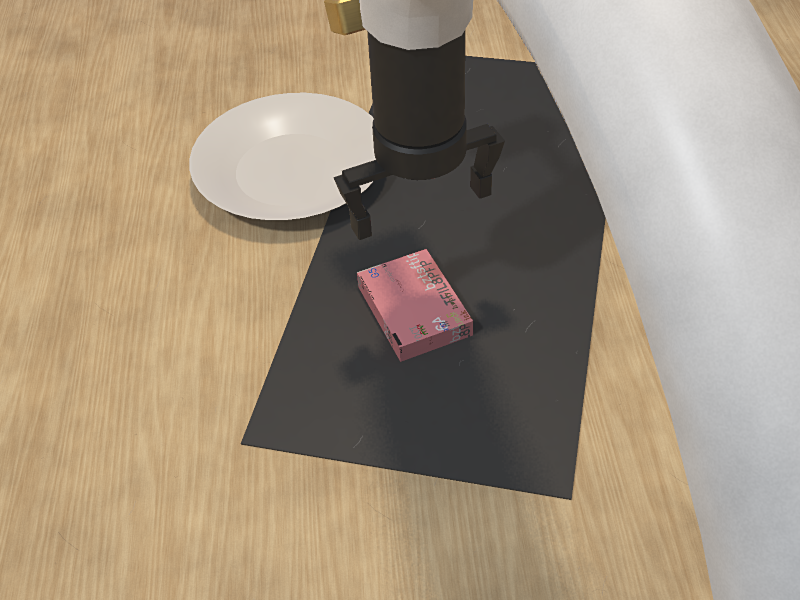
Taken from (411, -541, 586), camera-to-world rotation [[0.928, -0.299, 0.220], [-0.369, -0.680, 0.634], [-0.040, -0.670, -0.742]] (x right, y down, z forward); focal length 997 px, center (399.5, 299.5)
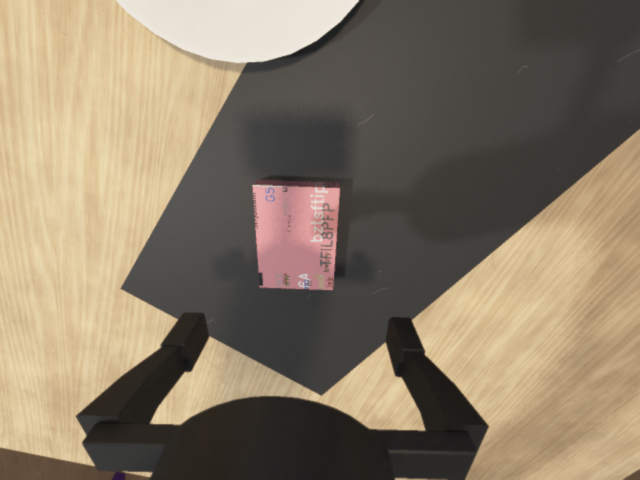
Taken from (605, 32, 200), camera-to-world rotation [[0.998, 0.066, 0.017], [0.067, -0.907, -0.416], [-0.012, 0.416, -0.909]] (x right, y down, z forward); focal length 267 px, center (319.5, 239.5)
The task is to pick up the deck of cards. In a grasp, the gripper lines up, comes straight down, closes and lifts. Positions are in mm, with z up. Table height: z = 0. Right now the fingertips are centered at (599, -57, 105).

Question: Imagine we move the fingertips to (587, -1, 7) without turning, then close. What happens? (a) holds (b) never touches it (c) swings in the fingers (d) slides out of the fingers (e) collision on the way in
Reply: b

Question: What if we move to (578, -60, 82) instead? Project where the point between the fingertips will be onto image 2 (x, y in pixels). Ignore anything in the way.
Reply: (262, 299)

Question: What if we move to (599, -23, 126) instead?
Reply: (294, 293)
